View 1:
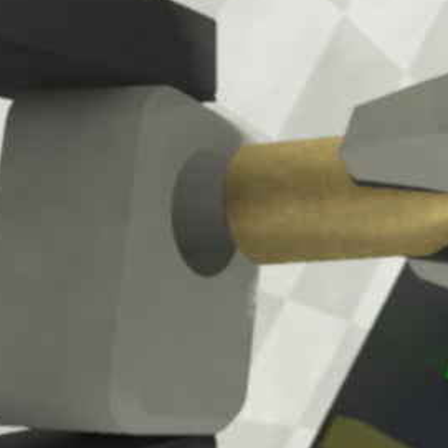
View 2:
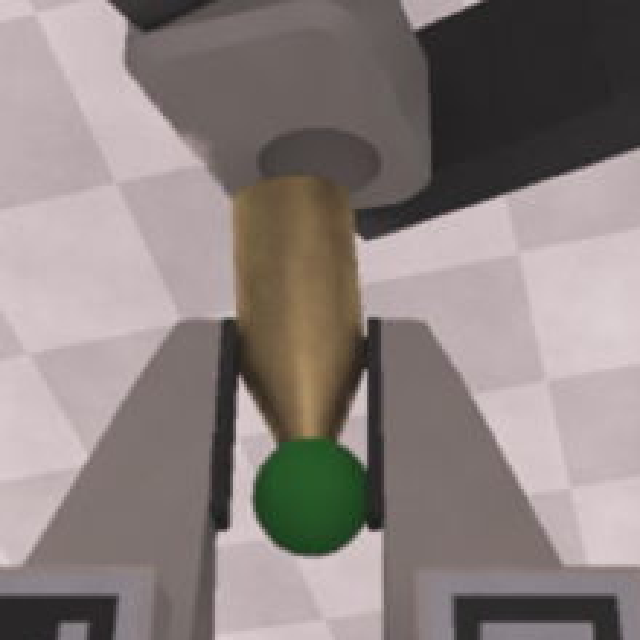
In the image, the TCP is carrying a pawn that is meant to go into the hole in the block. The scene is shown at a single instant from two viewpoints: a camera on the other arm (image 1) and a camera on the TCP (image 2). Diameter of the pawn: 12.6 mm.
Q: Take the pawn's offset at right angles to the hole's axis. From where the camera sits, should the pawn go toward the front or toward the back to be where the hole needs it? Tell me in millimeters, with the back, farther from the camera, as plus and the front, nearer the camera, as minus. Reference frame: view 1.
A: -4.0 mm
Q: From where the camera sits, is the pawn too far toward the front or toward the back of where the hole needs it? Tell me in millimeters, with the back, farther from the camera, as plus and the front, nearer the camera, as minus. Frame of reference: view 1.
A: +4.0 mm
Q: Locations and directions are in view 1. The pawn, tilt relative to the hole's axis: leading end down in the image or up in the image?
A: Down
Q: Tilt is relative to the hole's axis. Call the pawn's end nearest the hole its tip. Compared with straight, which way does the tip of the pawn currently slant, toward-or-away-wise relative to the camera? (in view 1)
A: Away from the camera
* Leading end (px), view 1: (255,205)
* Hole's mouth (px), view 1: (209,213)
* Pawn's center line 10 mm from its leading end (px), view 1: (343,198)
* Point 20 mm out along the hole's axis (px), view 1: (397,215)
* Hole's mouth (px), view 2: (319,164)
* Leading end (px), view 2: (291,202)
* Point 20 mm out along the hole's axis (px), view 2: (317,340)
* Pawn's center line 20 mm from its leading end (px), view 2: (303,381)
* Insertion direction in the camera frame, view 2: [0.00, -0.91, 0.42]
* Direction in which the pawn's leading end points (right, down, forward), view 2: [-0.08, -0.92, 0.38]
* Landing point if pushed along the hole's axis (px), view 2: (291,179)
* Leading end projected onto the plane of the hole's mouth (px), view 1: (230,205)
